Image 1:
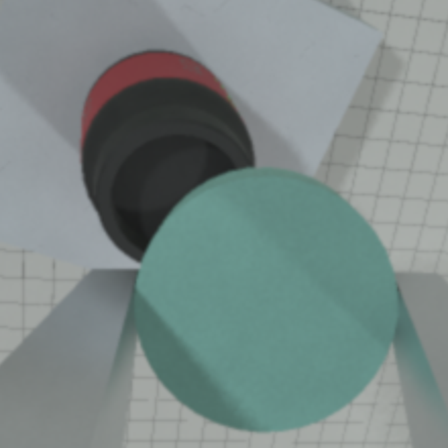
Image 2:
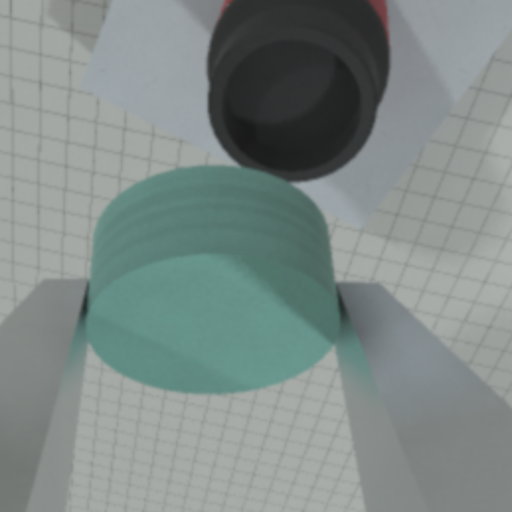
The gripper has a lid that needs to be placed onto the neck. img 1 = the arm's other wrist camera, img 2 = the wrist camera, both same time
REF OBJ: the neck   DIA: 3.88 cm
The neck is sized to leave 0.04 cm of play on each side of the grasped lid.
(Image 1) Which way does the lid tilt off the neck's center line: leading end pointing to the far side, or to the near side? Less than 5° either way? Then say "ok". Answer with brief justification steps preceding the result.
Leading end at (263, 285)
10 mm back along its center line: (265, 297)
If it were straight, that would be at (274, 311)
The difference has a component of 14.6 px to the near side
At about 4.94 px/mm, that's 14.6 / 4.94 = 3.0 mm
Its back end leans asin(3.0 / 10) = 17° that way, so its leading end points to the far side
=> Far side

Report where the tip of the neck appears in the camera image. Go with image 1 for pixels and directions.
(178, 199)

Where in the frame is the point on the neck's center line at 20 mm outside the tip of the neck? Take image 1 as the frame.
(187, 234)

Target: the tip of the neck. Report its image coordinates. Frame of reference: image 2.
(290, 109)

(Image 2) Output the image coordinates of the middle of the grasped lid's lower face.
(211, 249)

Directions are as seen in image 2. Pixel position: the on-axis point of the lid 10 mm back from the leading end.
(212, 293)

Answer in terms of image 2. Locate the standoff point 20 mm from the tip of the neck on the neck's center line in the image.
(284, 152)

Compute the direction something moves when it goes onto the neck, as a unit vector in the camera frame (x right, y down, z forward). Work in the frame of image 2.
[0.14, -0.66, 0.74]

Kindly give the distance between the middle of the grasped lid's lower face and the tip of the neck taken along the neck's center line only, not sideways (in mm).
52.2 mm

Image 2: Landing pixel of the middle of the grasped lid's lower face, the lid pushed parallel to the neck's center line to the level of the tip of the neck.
(243, 119)

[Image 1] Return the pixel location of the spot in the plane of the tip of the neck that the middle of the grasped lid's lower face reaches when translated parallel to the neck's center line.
(222, 184)

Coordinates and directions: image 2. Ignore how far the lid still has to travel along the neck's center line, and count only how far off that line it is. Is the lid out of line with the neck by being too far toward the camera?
No

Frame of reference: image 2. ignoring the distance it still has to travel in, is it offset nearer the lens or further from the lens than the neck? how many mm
further from the lens, 4.6 mm
